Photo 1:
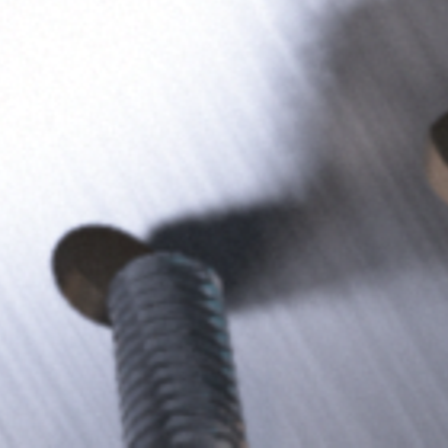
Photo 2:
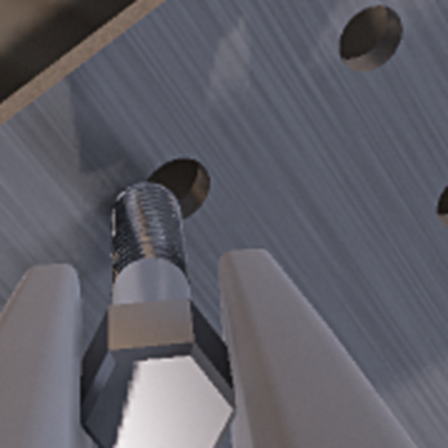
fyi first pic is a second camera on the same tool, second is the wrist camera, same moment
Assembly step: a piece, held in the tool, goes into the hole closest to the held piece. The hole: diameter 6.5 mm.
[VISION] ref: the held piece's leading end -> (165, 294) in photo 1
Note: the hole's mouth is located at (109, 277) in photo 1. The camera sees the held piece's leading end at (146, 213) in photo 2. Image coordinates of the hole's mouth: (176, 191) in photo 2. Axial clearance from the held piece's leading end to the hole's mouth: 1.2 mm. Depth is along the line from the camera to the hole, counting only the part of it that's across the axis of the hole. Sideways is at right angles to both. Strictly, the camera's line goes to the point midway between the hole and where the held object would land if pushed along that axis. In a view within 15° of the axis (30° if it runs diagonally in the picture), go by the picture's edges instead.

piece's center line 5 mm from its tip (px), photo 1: (175, 373)
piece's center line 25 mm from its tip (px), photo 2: (157, 388)
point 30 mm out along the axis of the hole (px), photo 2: (357, 432)
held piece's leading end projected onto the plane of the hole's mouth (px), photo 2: (141, 205)
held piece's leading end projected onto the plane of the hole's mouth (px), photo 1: (171, 280)
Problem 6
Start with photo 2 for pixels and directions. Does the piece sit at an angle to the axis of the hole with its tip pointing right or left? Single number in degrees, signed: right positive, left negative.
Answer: +13
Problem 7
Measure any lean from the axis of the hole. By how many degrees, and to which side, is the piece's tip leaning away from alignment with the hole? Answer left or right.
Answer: 13 degrees, right
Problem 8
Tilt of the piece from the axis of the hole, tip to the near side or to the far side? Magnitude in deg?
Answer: far side, 18°
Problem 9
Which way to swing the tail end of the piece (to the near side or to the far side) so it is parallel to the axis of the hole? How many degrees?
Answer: far side, 18°
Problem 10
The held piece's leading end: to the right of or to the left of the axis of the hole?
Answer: left
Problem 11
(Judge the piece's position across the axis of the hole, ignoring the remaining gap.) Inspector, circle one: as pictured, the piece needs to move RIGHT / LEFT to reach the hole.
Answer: Right
